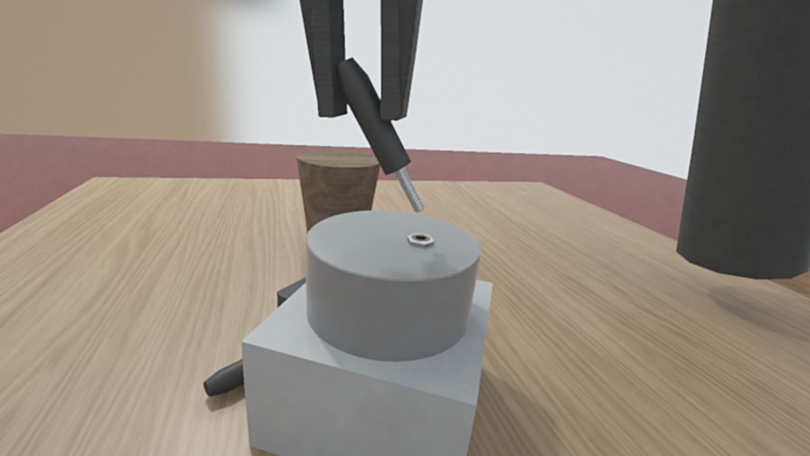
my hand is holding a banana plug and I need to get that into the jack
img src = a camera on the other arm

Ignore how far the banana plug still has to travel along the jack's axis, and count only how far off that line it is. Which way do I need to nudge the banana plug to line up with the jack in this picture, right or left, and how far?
Right, 1 mm

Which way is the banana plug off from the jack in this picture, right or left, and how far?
Left, 1 mm

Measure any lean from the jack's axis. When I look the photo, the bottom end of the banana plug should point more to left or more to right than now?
left

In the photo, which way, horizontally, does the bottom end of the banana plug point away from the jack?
Right
